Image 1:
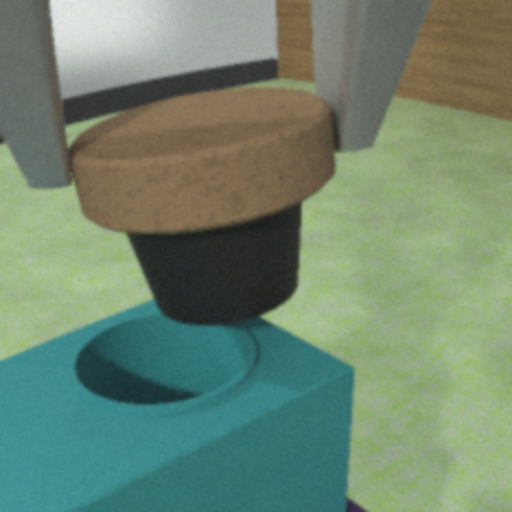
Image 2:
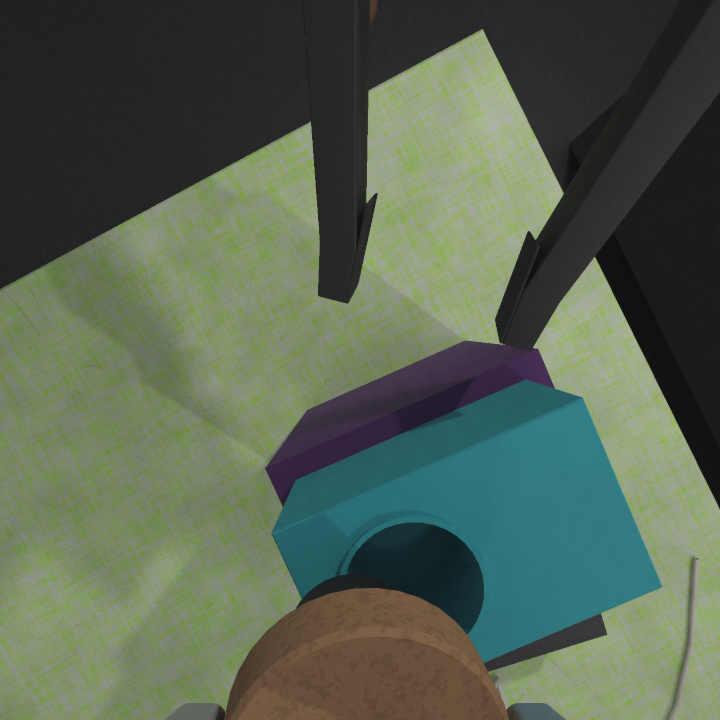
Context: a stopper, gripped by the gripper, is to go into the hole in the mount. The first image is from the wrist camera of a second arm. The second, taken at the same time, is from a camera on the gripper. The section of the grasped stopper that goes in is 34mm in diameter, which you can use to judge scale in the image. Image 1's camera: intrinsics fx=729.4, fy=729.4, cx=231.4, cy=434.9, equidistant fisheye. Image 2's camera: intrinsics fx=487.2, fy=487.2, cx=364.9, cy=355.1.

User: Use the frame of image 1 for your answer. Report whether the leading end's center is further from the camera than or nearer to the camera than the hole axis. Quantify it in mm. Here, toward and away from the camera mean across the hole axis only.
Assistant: 7.5 mm further

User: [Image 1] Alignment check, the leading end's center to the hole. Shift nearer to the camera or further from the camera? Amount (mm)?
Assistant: 7.5 mm nearer

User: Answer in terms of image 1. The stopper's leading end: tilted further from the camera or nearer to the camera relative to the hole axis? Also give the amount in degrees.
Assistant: 1° further

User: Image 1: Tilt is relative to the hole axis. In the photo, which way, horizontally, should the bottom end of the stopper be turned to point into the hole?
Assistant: Left

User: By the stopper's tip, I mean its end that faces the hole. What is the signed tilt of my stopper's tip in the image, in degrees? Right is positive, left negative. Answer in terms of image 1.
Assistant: 6°

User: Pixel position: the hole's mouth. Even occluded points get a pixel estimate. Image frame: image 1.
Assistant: (161, 354)

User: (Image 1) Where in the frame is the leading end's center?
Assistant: (227, 288)

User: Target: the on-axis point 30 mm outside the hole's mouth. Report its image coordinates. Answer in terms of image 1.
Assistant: (145, 210)

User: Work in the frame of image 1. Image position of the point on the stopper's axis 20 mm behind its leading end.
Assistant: (210, 195)

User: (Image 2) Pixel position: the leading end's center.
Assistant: (351, 635)

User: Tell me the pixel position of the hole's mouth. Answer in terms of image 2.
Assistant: (413, 591)

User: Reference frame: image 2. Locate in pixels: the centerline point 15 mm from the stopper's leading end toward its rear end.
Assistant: (357, 683)

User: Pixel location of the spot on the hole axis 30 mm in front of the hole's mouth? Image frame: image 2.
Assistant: (430, 679)

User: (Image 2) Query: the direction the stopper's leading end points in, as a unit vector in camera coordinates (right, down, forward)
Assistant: [-0.11, -0.06, 0.99]

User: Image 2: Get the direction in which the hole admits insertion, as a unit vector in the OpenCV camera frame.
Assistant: [0.00, -0.05, 1.00]

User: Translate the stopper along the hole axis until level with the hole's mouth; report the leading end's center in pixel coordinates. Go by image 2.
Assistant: (352, 611)

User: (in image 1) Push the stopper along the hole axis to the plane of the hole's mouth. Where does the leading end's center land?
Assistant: (229, 330)

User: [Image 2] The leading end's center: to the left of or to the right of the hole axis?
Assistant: Left

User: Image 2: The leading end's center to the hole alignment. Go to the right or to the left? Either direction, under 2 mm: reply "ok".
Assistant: Right
